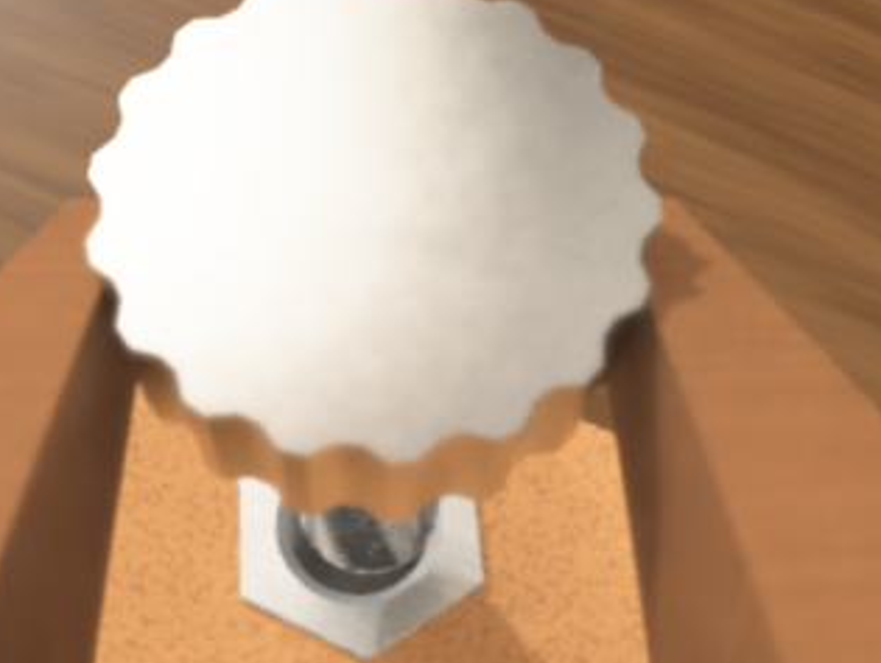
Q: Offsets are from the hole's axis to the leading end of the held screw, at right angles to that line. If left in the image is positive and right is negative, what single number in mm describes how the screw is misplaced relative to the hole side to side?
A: -1.5 mm

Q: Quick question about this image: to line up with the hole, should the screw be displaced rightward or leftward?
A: It should be displaced leftward.

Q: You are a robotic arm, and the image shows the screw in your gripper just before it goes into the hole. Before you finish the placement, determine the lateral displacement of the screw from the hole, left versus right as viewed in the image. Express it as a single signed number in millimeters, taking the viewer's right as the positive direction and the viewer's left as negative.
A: +1.5 mm

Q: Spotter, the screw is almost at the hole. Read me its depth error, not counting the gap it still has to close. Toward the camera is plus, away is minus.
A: +1.7 mm

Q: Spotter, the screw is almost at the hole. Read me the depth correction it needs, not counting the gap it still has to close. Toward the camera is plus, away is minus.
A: -1.7 mm

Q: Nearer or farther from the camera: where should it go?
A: farther
